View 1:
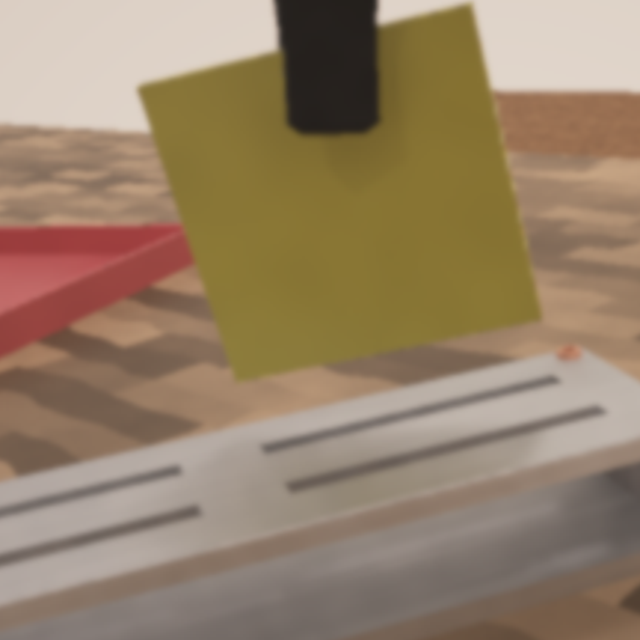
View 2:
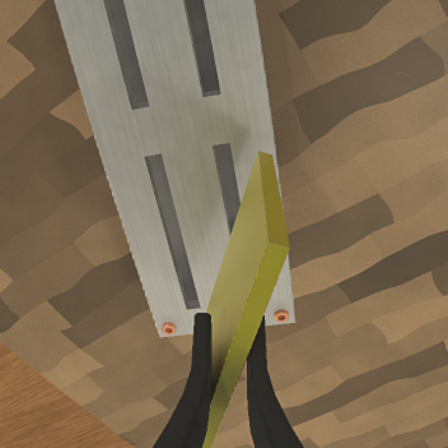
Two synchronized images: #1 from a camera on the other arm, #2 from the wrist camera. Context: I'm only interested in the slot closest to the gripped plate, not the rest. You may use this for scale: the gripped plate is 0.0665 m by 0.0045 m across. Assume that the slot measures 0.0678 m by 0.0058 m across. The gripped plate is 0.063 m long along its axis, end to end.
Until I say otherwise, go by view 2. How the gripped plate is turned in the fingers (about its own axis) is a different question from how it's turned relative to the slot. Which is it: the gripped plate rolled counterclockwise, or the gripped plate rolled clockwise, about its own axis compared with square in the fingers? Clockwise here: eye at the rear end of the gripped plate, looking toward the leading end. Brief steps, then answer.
Across its leading end, its midline runs from [227, 243] to [240, 247]
Square in the fingers, that would run from [227, 245] to [241, 245]
So it's rolled about 16° clockwise
Answer: clockwise
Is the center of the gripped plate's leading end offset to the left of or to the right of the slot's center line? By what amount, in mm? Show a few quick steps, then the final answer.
Leading end at [234, 245], slot at [236, 230]
Gap along the axis ≈ 15.5 mm
Pushed straight in, it lands at [234, 220]
Its miss has a component of 2.5 px left
Scale that way ≈ 2.83 px/mm
Offset = 2.5 / 2.83 = 0.9 mm
Answer: left, 0.9 mm
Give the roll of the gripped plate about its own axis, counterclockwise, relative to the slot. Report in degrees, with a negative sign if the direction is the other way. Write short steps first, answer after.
Across its leading end, its midline runs from [227, 243] to [240, 247]
Matched to the slot, that would run from [227, 246] to [241, 244]
So it's rolled about 25° clockwise
Answer: -25
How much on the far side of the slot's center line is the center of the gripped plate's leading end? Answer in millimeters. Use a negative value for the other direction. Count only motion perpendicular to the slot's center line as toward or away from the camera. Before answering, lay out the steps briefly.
View 2: leading end at [234, 245], slot at [236, 230]
View 1: leading end at [387, 348], slot at [415, 412]
Let g be the gap along the axis, d the offset away from view 2's camera, and s the offset to the right in view 2
s ≈ -0.9 mm
In view 2 it looks 4.9 mm out along the axis: 0.54 g + 0.84 d = 4.9
In view 1 it looks 14.0 mm out along the axis: 0.94 g + 0.04 d + 0.35 s = 14.0
Solving: g = 15.4 mm, d = -4.1 mm
Answer: -4.1
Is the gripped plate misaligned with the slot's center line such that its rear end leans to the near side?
yes
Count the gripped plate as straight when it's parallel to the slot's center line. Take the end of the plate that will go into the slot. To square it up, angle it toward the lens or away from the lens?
Toward the lens
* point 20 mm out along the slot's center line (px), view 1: [403, 323]
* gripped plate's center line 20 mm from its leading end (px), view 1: [361, 258]
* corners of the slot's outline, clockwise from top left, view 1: [259, 445], [552, 374], [563, 382], [265, 454]
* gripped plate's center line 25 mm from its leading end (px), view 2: [233, 284]
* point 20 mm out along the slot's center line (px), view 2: [237, 263]
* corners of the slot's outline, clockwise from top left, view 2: [212, 145], [229, 142], [257, 301], [242, 303]
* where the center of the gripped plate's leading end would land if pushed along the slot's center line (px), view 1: [397, 417]
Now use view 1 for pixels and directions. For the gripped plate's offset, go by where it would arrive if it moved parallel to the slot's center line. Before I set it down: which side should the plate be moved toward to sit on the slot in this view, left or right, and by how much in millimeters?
Right, 4.0 millimeters
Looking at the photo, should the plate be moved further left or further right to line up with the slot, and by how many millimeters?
Further right, 4.0 mm
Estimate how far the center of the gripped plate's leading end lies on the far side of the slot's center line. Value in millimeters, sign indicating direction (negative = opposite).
-1.4
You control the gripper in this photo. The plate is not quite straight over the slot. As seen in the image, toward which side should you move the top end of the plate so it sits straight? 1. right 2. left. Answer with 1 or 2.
1
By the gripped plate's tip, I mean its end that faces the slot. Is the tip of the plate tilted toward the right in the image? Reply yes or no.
yes
